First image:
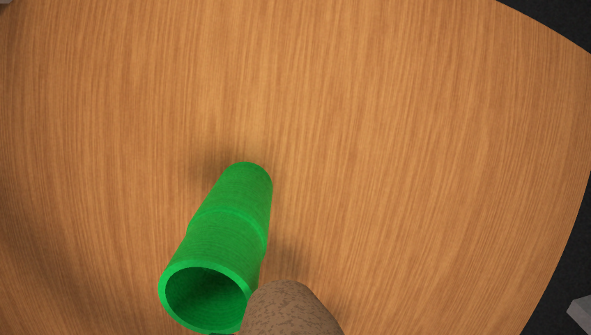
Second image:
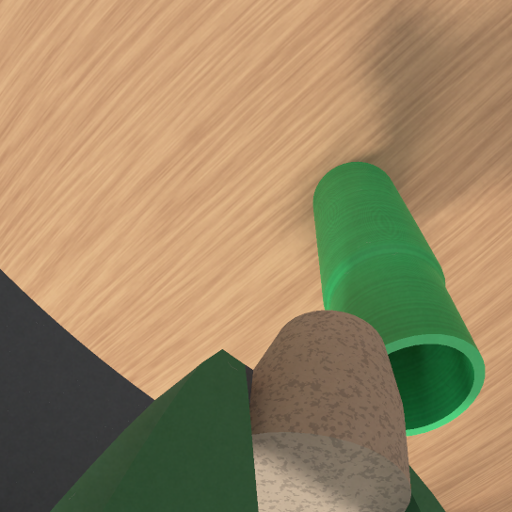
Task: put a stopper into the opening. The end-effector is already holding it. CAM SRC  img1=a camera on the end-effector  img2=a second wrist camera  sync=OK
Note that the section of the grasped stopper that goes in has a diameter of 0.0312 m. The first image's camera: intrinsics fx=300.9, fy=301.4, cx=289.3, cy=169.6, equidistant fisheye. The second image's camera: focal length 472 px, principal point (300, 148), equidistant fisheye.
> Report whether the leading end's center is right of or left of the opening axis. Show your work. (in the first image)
Leading end at (281, 308), opening at (205, 301)
Gap along the axis ≈ 4.0 mm
Pushed straight in, it lands at (281, 301)
Its miss has a component of 76.0 px right
Scale that way ≈ 2.78 px/mm
Offset = 76.0 / 2.78 = 27.3 mm
Answer: right
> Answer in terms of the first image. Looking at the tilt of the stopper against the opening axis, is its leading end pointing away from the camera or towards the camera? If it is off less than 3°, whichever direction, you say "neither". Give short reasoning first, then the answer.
Leading end at (281, 308)
10 mm back along its center line: (285, 326)
If it were straight, that would be at (281, 329)
The difference has a component of 2.7 px towards the camera
At about 2.14 px/mm, that's 2.7 / 2.14 = 1.3 mm
Its rear end leans asin(1.3 / 10) = 7° that way, so its leading end points away from the camera
Answer: away
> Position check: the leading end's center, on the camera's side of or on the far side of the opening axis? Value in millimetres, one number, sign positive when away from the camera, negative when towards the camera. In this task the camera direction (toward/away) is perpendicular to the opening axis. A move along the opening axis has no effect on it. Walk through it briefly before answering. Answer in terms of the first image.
The first image: leading end at (281, 308), opening at (205, 301)
The second image: leading end at (329, 354), opening at (415, 390)
Let g be the gap along the axis, d the offset away from the first image's camera, and s the offset to the right in the first image
s ≈ 27.4 mm
In the first image it looks -5.7 mm out along the axis: 0.69 g + 0.72 d - 0.13 s = -5.7
In the second image it looks -13.1 mm out along the axis: 0.74 g - 0.21 d - 0.64 s = -13.1
Solving: g = 4.1 mm, d = -6.9 mm
Answer: -6.9
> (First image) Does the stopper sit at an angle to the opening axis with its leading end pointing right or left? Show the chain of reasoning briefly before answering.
Leading end at (281, 308)
10 mm back along its center line: (285, 326)
If it were straight, that would be at (281, 329)
The difference has a component of 3.3 px right
At about 3.11 px/mm, that's 3.3 / 3.11 = 1.1 mm
Its rear end leans asin(1.1 / 10) = 6° that way, so its leading end points left
Answer: left
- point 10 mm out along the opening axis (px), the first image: (199, 319)
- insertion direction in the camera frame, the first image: [-0.02, -0.27, 0.96]
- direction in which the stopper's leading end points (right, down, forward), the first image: [-0.14, -0.17, 0.97]
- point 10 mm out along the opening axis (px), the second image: (423, 419)
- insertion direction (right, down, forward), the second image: [-0.02, -0.27, 0.96]
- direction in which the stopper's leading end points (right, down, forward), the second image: [0.15, -0.26, 0.95]
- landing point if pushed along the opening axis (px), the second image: (328, 343)
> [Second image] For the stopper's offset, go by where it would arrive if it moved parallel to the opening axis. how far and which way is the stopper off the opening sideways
17.6 mm left
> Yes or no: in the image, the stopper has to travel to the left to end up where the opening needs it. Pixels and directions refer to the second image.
No
